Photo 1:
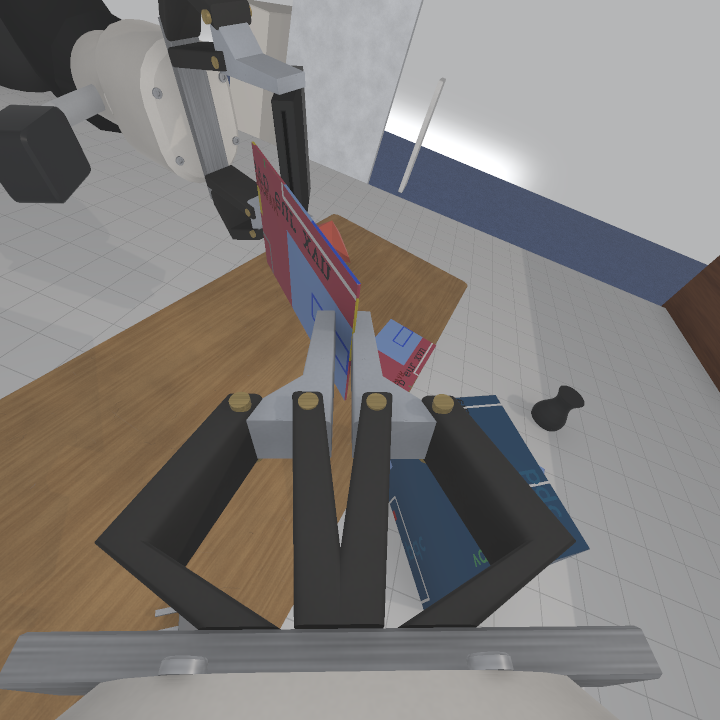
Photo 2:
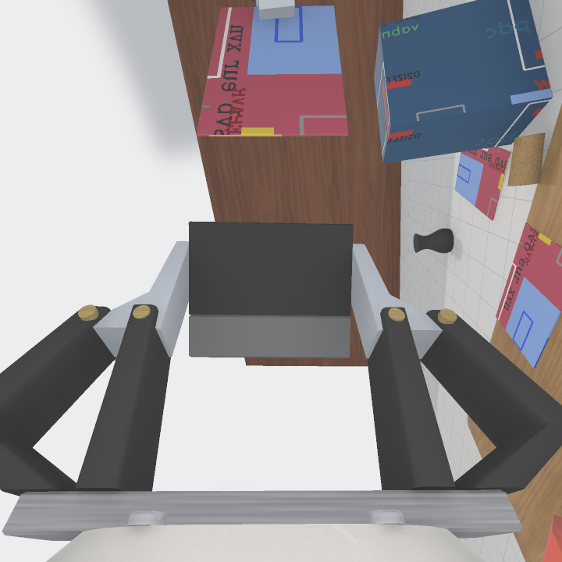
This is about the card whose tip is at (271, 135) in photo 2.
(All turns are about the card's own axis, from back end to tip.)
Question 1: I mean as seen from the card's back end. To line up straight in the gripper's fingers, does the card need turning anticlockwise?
yes

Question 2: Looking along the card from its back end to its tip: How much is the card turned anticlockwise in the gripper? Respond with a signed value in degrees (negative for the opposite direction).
-3

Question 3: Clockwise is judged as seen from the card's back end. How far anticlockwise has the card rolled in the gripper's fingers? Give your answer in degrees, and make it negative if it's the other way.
-3

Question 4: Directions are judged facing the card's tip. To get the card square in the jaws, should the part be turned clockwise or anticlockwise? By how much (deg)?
3 degrees clockwise
